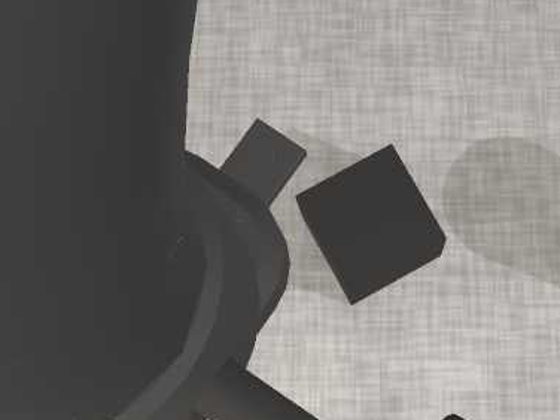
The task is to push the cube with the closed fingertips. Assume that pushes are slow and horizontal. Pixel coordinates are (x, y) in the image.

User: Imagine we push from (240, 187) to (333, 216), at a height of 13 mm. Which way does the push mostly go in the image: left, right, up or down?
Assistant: right

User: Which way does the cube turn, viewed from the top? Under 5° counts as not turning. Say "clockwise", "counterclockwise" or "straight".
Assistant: straight
